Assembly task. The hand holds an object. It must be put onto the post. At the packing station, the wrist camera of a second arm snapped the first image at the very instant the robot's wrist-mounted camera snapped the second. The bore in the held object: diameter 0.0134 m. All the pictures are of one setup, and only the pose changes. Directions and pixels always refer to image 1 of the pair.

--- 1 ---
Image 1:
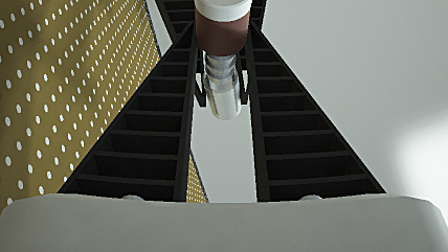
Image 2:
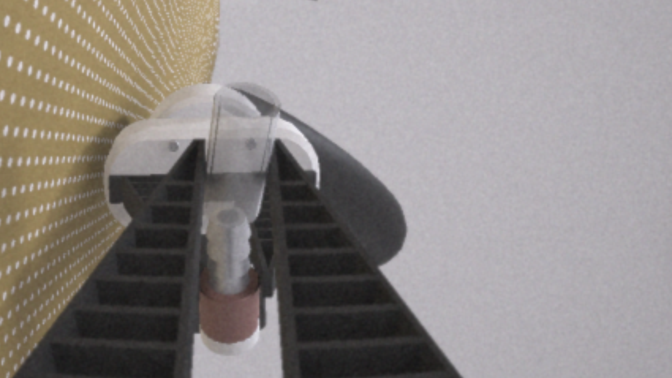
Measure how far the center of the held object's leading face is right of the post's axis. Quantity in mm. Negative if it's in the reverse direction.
0.3
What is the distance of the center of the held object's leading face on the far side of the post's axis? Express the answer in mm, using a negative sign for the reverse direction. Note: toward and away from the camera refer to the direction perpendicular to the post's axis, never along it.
2.3
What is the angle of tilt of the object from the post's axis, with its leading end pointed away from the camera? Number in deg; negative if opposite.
-8
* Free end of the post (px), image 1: [219, 74]

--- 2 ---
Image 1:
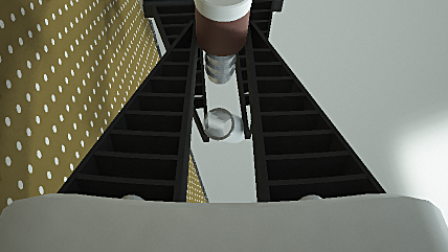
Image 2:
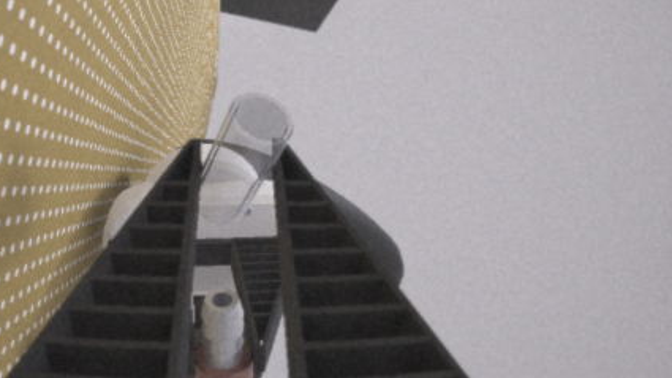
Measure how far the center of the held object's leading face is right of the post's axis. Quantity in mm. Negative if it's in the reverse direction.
0.6
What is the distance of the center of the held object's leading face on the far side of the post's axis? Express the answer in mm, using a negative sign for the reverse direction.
-8.7
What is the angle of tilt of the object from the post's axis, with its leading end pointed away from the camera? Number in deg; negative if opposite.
-22
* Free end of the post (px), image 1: [219, 74]
